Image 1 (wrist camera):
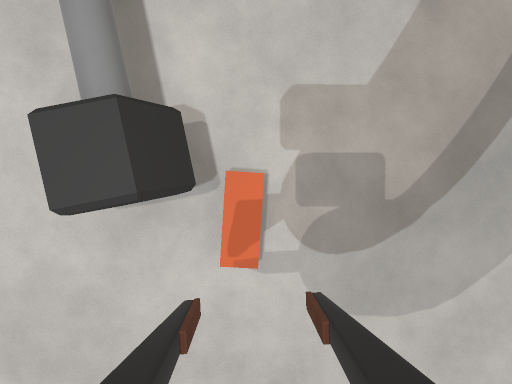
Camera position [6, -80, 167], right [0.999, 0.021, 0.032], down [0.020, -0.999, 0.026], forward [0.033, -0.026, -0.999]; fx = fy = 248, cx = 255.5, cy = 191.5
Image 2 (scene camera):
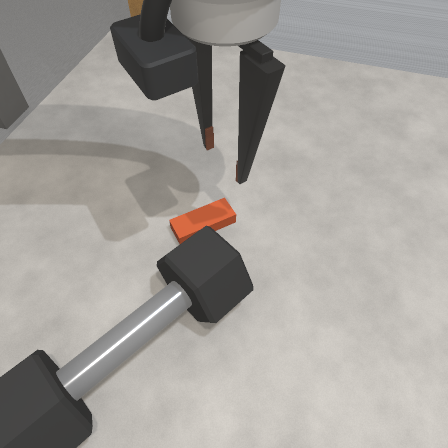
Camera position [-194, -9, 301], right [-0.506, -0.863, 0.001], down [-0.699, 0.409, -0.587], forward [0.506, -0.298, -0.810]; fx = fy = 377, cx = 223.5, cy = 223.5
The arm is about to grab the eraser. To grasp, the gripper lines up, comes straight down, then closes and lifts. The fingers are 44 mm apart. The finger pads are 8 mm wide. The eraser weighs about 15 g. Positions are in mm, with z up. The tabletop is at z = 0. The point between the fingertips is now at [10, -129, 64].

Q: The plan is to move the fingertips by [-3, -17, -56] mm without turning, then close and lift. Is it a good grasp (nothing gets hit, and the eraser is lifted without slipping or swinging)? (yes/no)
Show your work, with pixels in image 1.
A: Open fingertips: [212, 289] and [280, 285]
Their height above the table: 8 mm
Way in: clear.
Between the pads: nothing. They close 10 mm to the side of it.
Answer: no

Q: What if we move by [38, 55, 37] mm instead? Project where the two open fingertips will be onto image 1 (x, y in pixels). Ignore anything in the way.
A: [322, 172] and [483, 164]

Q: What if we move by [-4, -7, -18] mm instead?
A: [200, 303] and [289, 297]

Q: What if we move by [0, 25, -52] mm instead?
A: [217, 225] and [287, 222]

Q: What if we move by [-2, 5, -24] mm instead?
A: [205, 272] and [291, 268]

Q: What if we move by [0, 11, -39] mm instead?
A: [214, 253] and [290, 249]

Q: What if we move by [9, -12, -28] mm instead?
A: [228, 304] and [310, 299]
